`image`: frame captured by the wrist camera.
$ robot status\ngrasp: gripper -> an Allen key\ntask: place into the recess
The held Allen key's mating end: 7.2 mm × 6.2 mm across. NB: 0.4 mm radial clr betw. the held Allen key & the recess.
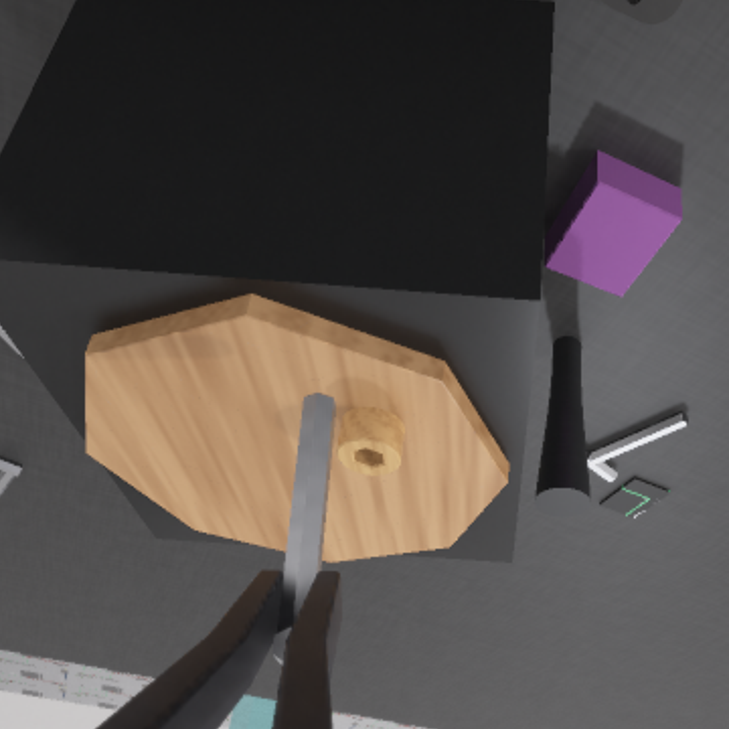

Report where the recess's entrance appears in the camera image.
[368, 458]
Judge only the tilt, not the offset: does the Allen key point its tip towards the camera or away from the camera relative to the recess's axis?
Towards
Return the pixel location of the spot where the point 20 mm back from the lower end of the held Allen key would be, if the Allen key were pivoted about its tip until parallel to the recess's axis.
[304, 480]
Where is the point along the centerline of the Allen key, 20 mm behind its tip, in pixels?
[311, 485]
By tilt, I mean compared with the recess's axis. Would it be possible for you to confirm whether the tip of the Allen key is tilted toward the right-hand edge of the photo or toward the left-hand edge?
It is tilted toward the left-hand edge.
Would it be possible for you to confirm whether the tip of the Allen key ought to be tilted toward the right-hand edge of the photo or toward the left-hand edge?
It ought to be tilted toward the right-hand edge.
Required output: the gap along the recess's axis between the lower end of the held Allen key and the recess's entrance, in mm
4
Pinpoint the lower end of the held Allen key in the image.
[320, 400]
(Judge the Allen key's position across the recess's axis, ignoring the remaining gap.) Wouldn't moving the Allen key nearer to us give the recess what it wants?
No
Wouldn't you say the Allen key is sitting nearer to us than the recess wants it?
Yes
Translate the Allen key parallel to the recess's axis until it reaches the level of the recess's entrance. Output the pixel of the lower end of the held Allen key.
[323, 384]
